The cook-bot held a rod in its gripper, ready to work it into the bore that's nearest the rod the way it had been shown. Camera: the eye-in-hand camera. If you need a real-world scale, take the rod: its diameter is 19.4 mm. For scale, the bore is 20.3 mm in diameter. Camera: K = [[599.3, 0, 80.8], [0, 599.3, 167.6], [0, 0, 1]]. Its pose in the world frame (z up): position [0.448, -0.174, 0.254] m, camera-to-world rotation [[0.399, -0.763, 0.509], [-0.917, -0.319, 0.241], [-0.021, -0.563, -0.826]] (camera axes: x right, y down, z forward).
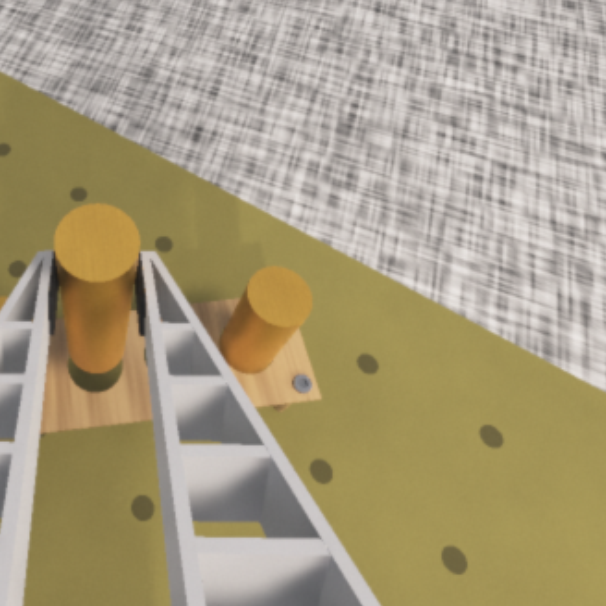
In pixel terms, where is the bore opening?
(95, 364)
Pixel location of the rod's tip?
(96, 343)
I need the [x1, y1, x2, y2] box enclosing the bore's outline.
[67, 336, 122, 392]
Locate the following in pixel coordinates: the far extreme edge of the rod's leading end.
(96, 316)
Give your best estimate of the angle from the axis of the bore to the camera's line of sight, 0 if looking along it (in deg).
16
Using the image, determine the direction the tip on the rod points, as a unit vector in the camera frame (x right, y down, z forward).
[0.02, 0.54, 0.84]
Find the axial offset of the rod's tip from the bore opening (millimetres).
20.8
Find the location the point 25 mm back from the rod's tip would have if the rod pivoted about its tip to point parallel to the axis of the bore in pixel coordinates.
(96, 317)
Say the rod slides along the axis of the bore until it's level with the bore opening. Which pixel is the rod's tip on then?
(96, 362)
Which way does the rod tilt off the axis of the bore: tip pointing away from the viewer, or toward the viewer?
away
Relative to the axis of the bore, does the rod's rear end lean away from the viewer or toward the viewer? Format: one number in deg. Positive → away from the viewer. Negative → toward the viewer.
-2
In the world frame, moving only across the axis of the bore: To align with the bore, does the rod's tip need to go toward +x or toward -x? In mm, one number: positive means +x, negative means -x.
-0.8
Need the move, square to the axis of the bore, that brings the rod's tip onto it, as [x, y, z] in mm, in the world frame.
[-0.8, 0.1, 0.0]
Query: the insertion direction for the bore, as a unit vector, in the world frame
[0.00, 0.00, -1.00]
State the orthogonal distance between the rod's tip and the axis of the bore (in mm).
0.8
